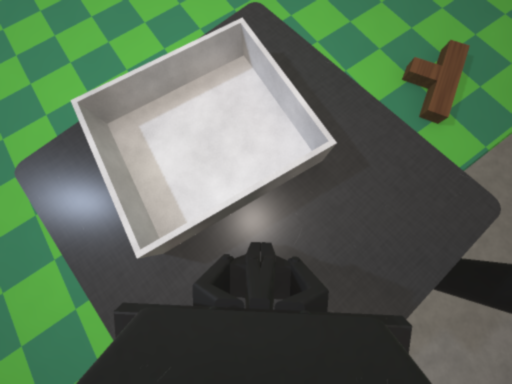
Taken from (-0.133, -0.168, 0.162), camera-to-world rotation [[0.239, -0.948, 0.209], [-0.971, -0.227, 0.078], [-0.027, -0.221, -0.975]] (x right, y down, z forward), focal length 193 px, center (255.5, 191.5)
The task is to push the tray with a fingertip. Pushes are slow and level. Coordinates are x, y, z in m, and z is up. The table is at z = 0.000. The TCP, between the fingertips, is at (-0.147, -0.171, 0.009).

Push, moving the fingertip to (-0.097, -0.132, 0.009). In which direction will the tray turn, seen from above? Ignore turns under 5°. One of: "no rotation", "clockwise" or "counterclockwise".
no rotation

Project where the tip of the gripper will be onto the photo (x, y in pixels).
(229, 181)
